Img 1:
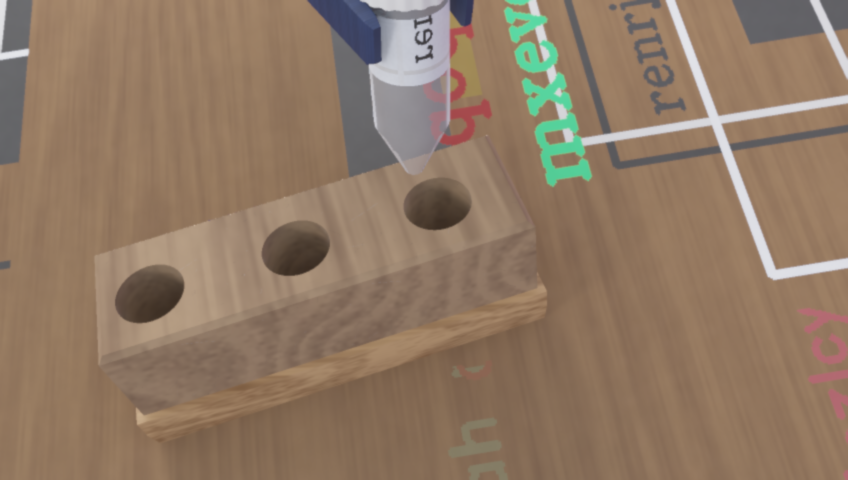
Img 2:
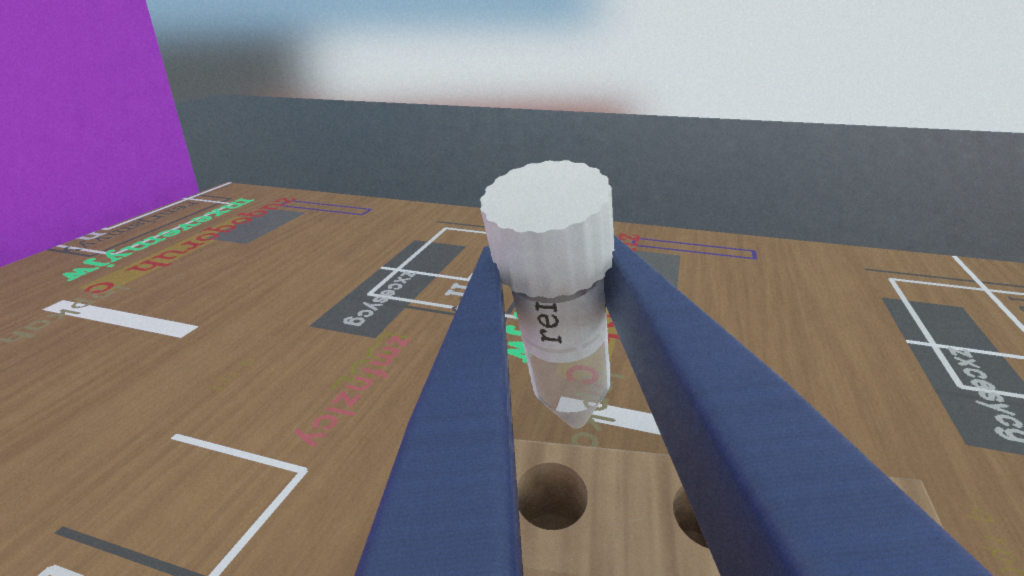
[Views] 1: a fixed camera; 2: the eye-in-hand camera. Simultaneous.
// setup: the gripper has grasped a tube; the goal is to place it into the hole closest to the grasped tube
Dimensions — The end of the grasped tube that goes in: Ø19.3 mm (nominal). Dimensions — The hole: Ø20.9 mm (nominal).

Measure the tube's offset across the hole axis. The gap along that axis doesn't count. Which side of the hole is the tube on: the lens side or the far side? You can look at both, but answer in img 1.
the lens side

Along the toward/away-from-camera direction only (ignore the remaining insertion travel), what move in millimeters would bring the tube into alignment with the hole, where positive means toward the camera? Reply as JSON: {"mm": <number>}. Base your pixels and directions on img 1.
{"mm": -8.5}

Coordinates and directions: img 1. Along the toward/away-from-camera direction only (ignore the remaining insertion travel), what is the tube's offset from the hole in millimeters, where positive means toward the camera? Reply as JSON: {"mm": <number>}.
{"mm": 8.5}

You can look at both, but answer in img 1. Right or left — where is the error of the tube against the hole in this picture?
Left

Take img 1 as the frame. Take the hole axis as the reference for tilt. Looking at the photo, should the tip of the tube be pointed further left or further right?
It should be pointed further right.

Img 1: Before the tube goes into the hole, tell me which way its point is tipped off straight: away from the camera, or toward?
Toward

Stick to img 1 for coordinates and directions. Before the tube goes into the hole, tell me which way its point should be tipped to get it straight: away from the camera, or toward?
Away

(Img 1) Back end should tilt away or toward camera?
toward
